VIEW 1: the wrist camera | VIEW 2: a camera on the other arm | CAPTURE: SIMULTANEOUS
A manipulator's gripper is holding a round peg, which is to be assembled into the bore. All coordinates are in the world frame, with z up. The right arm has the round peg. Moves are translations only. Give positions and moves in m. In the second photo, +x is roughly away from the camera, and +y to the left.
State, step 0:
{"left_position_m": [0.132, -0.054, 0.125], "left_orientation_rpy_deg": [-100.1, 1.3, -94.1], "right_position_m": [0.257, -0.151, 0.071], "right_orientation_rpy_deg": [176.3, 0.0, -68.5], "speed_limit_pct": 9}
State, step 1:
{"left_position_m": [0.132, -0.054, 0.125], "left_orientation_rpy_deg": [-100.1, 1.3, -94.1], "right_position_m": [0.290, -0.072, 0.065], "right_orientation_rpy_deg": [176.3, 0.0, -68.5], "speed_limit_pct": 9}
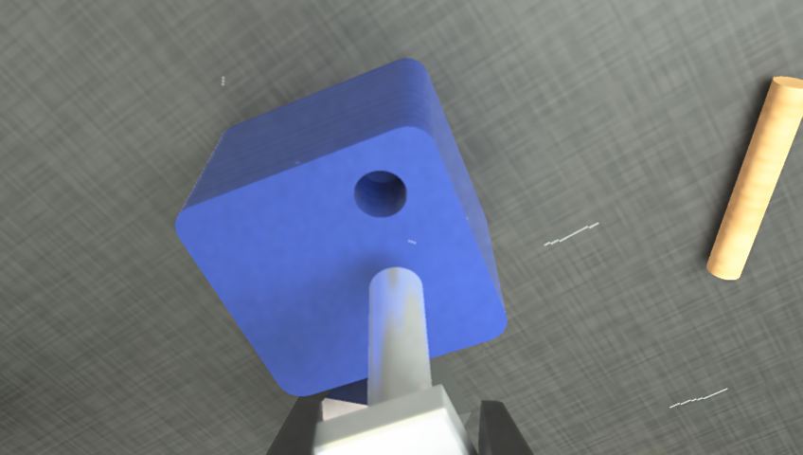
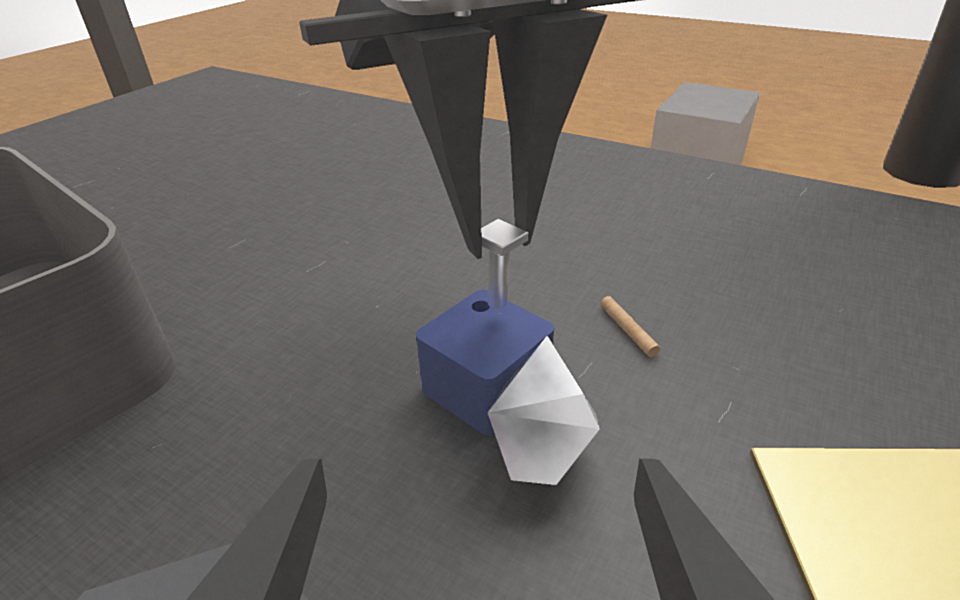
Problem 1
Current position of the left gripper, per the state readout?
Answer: [0.132, -0.054, 0.125]
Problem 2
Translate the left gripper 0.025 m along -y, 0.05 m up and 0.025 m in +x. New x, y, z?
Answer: [0.157, -0.079, 0.175]
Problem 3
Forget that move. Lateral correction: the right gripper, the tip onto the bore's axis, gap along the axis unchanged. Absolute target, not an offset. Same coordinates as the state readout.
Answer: [0.301, -0.065, 0.065]
